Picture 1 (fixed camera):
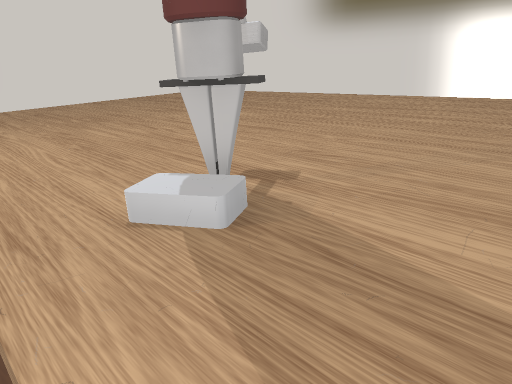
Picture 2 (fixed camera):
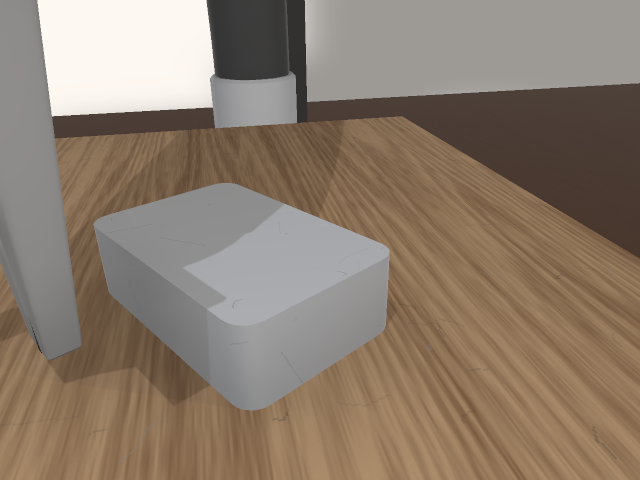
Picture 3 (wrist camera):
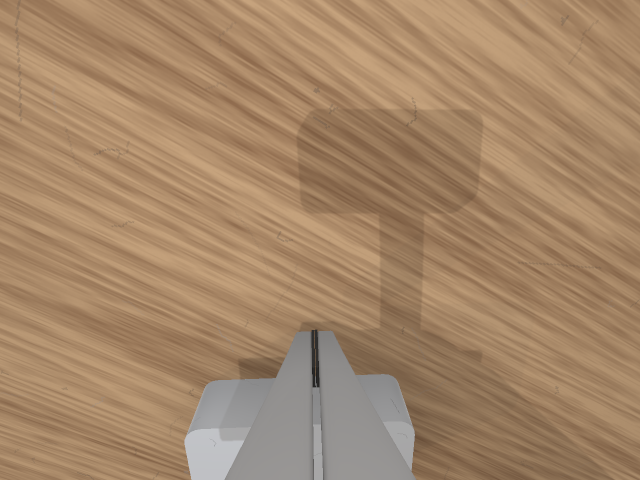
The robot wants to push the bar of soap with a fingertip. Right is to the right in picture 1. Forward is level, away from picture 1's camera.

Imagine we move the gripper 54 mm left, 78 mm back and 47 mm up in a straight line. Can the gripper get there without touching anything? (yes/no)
no
